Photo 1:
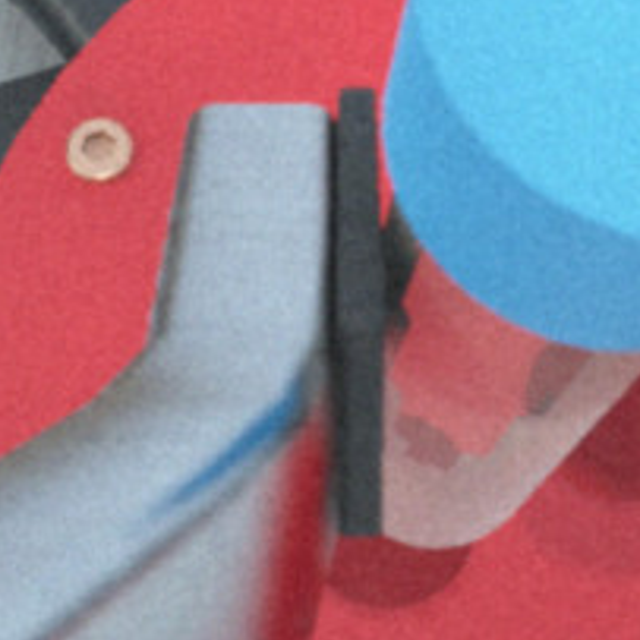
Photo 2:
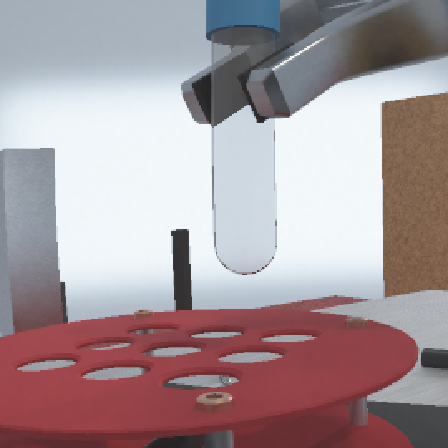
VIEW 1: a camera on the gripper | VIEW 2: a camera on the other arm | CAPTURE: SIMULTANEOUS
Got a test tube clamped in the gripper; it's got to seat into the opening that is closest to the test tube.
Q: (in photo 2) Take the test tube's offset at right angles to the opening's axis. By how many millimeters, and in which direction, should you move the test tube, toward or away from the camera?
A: 1 mm toward the camera
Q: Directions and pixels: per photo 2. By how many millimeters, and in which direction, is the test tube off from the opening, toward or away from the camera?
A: 1 mm away from the camera
